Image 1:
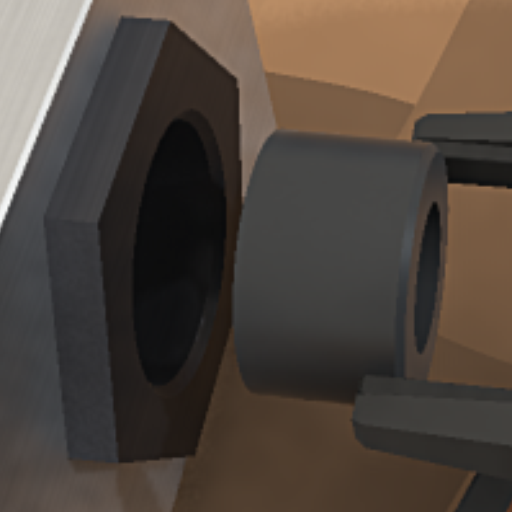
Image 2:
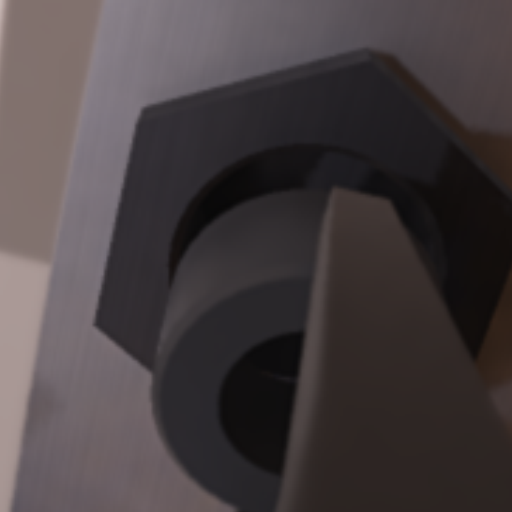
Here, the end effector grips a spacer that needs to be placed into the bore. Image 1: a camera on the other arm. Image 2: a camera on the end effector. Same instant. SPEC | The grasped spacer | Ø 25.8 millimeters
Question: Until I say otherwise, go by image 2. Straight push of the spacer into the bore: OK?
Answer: Yes. It's lined up and straight, so guide it straight in.
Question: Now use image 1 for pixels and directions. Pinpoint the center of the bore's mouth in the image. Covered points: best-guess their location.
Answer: [183, 254]
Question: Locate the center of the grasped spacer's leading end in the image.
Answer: [271, 262]
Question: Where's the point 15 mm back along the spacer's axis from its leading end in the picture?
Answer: [423, 277]
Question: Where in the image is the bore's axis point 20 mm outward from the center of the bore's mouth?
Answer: [383, 273]
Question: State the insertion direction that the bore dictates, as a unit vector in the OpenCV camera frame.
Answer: [-0.99, -0.10, 0.10]
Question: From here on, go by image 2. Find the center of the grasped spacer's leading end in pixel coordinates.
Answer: [306, 316]
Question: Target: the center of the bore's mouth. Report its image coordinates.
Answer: [307, 274]
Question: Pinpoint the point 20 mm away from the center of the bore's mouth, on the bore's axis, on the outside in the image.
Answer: [308, 380]
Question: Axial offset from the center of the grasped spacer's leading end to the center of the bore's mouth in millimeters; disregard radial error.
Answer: 9 mm
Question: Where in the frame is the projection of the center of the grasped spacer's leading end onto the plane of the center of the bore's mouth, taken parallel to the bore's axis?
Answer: [305, 274]
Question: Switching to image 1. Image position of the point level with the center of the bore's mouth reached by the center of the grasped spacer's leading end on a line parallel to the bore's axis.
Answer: [183, 253]
